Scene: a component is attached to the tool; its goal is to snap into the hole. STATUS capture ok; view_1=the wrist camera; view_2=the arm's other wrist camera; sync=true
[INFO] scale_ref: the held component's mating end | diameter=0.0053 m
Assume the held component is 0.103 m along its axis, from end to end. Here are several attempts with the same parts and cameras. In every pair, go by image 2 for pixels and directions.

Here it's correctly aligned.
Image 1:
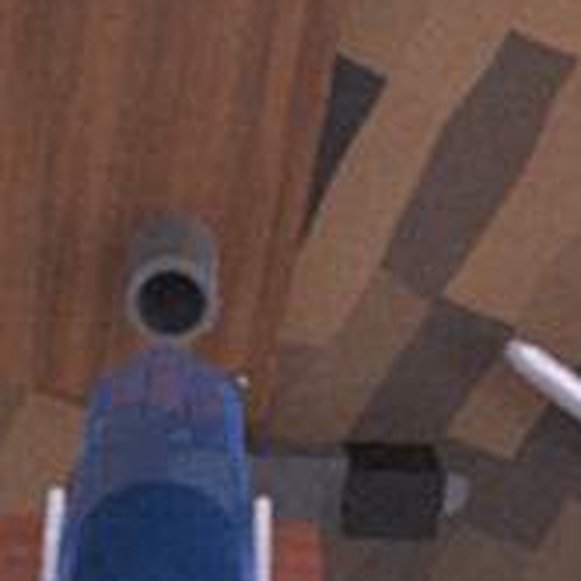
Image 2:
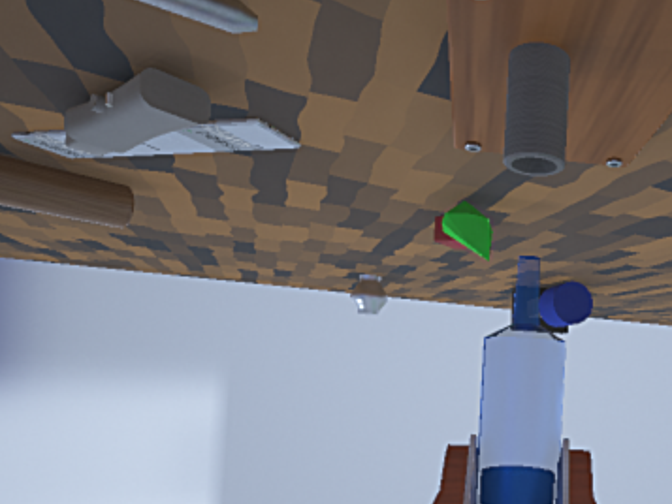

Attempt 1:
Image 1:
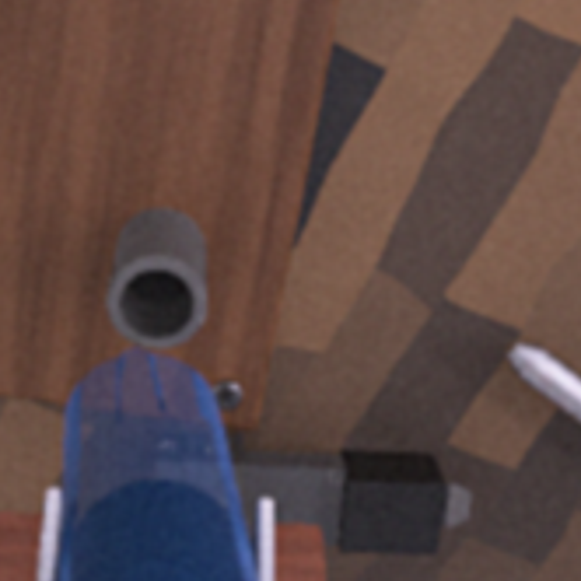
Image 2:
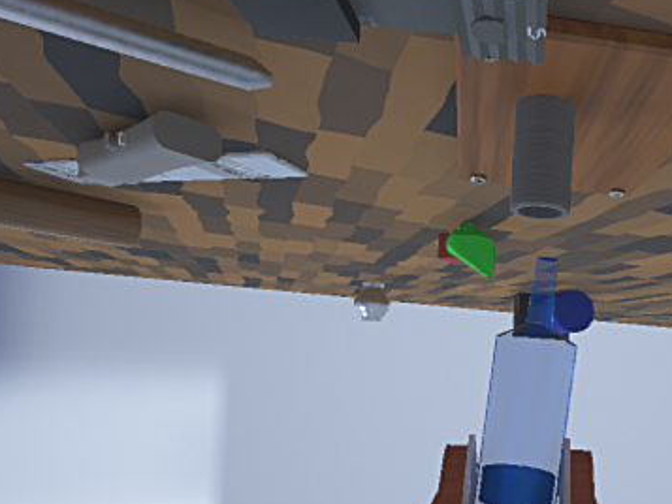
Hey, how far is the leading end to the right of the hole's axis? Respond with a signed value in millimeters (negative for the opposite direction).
+2.0
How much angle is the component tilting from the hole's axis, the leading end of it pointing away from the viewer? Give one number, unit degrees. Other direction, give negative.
0
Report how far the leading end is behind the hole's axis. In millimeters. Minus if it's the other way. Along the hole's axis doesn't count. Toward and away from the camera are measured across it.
-3.7
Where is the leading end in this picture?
(547, 258)

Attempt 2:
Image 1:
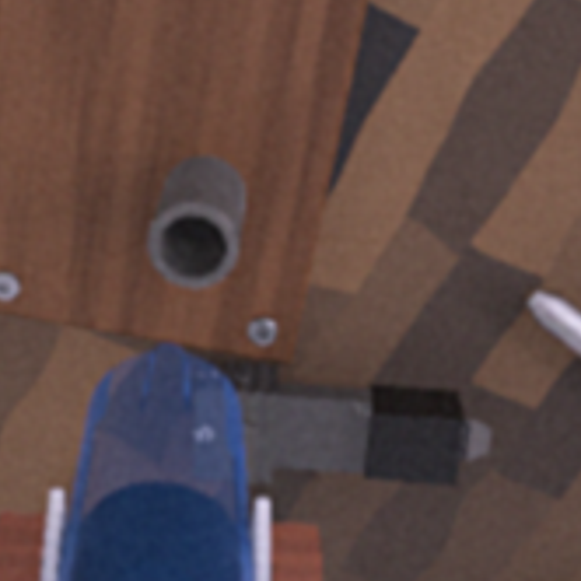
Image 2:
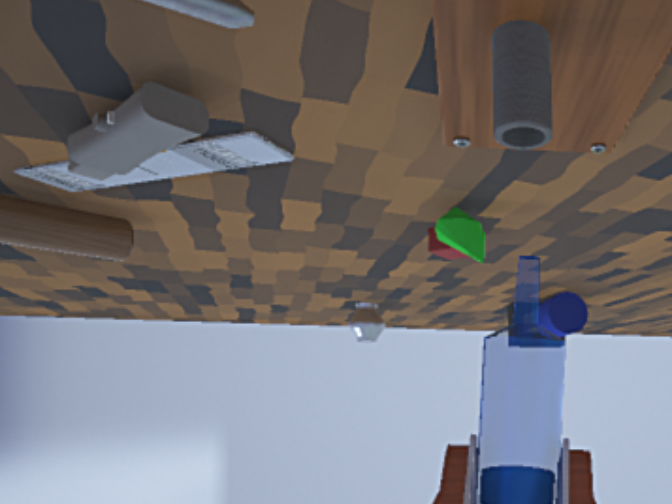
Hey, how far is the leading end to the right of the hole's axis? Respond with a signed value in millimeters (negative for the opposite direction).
+0.6
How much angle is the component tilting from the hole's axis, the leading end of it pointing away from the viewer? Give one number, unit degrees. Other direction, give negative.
-3
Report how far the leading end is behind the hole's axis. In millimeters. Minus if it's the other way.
-3.8
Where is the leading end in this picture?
(529, 257)
